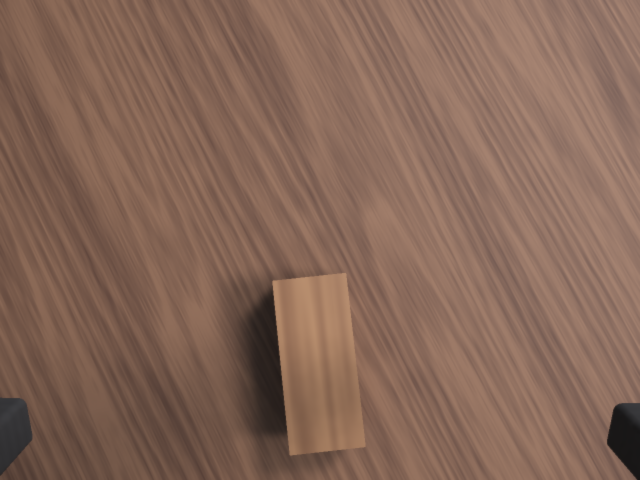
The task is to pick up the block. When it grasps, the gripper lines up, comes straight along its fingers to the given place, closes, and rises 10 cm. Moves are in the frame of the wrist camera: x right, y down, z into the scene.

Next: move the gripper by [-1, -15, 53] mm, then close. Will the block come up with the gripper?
Yes.

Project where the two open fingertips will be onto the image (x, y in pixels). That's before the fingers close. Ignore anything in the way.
[141, 298] and [493, 301]
